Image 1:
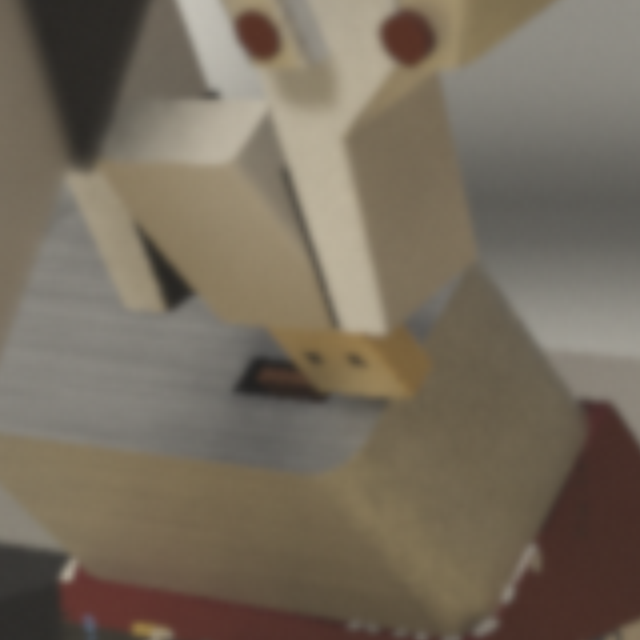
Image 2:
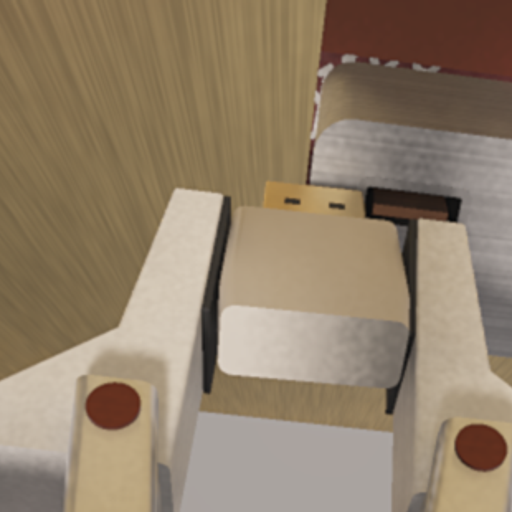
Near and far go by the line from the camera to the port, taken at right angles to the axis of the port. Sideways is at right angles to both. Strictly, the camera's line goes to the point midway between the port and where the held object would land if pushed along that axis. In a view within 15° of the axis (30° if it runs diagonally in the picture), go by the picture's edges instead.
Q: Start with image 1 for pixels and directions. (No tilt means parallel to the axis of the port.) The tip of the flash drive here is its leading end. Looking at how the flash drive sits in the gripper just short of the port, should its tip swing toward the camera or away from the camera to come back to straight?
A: Its tip should swing 3° away from the camera.

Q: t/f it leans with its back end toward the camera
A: false

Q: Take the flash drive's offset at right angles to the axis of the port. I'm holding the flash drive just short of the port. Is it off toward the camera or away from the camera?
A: It's off toward the camera.

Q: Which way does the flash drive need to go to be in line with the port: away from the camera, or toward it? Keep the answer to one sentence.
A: It needs to go away from the camera.

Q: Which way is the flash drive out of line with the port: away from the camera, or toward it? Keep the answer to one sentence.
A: It is out of line toward the camera.

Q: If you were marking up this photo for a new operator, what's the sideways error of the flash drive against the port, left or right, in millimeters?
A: Right, 7 mm
